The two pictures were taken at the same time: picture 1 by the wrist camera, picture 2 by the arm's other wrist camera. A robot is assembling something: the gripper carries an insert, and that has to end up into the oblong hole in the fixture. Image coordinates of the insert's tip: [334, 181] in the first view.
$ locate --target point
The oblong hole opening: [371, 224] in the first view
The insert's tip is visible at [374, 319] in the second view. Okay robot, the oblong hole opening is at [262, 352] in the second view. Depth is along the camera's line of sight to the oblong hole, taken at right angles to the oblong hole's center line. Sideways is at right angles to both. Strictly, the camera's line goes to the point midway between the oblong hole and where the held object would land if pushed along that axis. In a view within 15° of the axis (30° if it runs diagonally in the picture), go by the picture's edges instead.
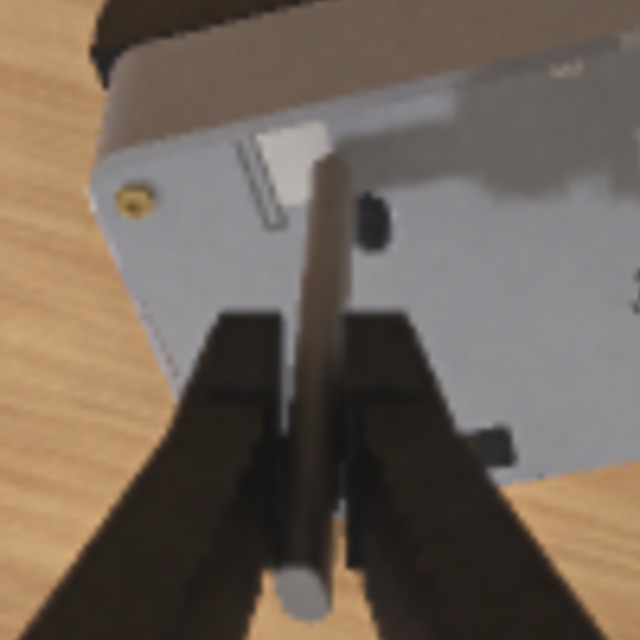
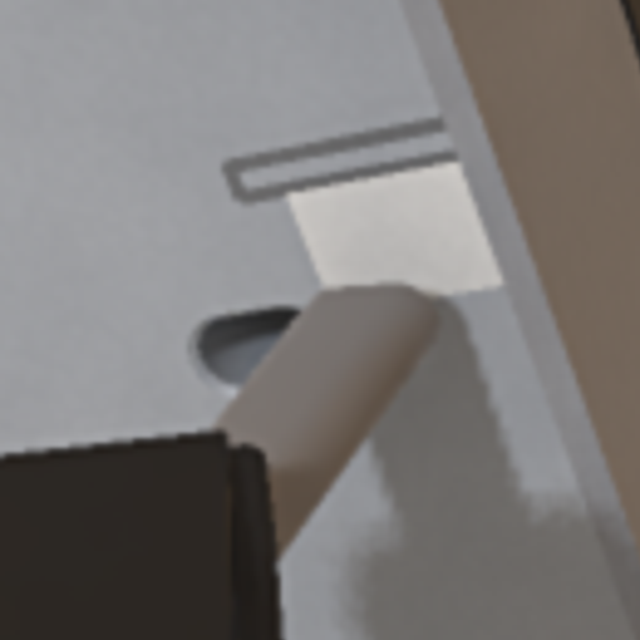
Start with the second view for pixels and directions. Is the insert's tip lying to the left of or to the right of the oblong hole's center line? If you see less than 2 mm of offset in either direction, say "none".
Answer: right

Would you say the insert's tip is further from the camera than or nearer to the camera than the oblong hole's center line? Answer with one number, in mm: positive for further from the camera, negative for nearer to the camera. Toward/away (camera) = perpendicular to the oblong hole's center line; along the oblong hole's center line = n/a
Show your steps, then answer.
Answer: The second view: tip at [374, 319], oblong hole at [262, 352]
The first view: tip at [334, 181], oblong hole at [371, 224]
Let g be the gap along the axis, d the offset away from the second view's camera, and s the offset to the right in the second view
s ≈ 4.2 mm
In the second view it looks -4.2 mm out along the axis: 0.63 g + 0.78 d - 0.02 s = -4.2
In the first view it looks -3.6 mm across the axis (right is positive): 0.84 d + 0.54 s = -3.6
Solving: g = 2.1 mm, d = -7.0 mm
Final answer: -7.0

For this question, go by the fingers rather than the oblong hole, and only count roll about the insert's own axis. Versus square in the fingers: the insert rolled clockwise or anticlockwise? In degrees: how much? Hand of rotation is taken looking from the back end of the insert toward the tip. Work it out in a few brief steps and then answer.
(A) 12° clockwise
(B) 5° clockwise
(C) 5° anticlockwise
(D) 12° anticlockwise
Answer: Across its tip, its midline runs from [364, 283] to [384, 354]
Square in the fingers, that would run from [371, 283] to [376, 354]
So it's rolled about 12° anticlockwise
Final answer: D

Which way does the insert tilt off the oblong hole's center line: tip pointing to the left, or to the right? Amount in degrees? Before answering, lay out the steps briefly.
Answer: Tip at [374, 319]
10 mm back along its center line: [298, 419]
If it were straight, that would be at [315, 431]
The difference has a component of 20.1 px to the left
At about 20.77 px/mm, that's 20.1 / 20.77 = 1.0 mm
Its back end leans asin(1.0 / 10) = 6° that way, so its tip points to the right
Final answer: 6° right
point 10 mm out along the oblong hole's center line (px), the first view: [373, 281]
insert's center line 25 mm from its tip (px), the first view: [321, 350]
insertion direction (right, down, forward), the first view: [0.00, -0.59, 0.81]
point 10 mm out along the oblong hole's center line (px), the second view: [201, 462]
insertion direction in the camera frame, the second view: [0.35, -0.63, 0.69]
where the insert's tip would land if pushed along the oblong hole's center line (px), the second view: [385, 297]
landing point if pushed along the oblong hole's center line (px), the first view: [334, 170]

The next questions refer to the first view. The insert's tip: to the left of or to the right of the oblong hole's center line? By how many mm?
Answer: 3.7 mm left

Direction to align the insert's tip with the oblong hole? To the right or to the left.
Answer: right
